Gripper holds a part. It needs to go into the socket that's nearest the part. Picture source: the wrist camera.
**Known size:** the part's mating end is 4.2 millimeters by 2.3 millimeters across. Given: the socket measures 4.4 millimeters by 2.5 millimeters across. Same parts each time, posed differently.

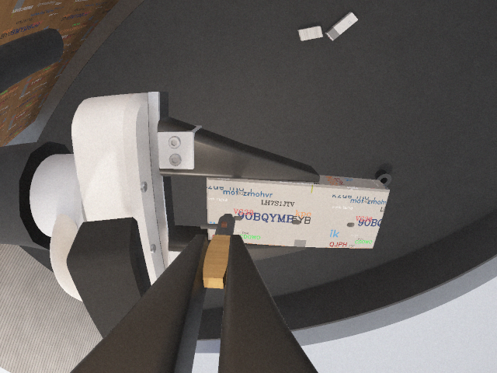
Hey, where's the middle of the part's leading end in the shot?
(228, 215)

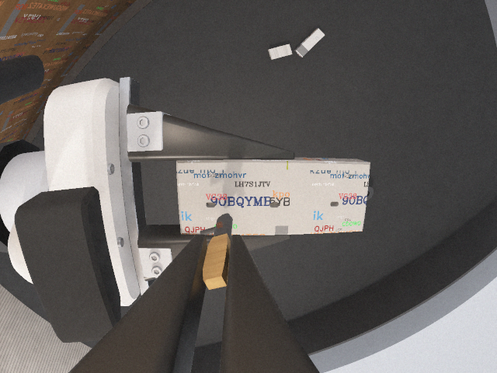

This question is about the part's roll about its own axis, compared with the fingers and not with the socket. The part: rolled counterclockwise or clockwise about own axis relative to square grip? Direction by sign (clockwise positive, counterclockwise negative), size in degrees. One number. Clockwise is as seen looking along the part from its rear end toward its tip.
-19

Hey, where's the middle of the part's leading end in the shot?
(225, 215)

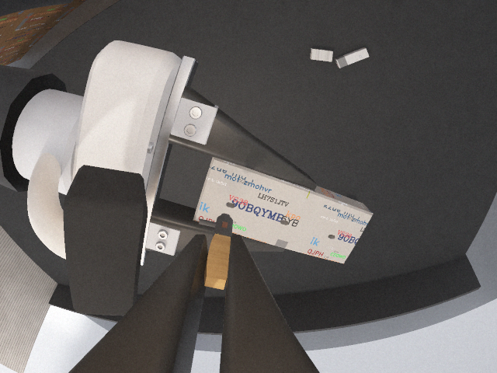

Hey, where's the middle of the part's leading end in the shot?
(225, 215)

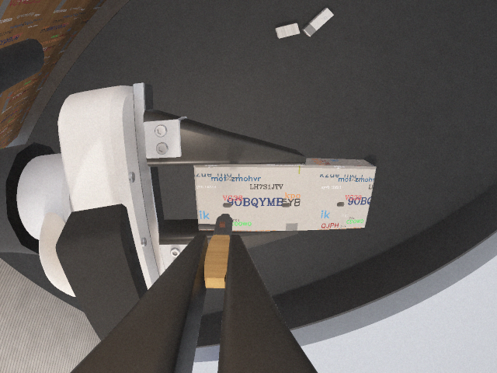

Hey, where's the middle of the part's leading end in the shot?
(225, 215)

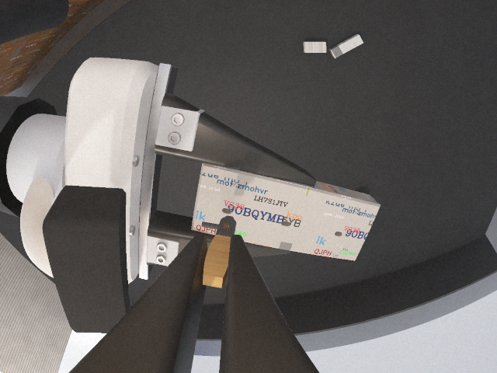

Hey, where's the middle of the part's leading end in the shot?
(229, 218)

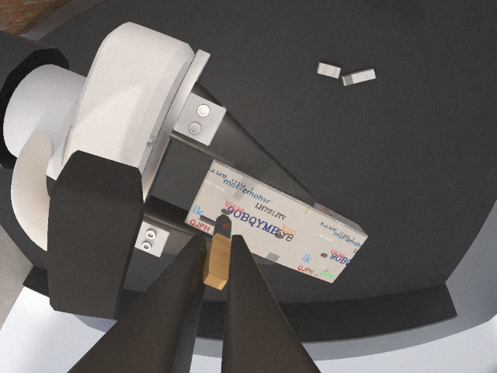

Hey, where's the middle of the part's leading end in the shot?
(224, 217)

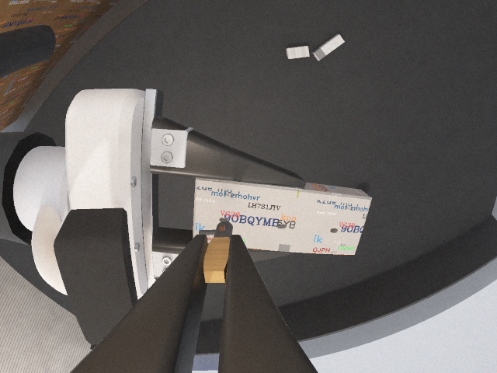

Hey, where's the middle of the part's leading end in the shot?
(225, 223)
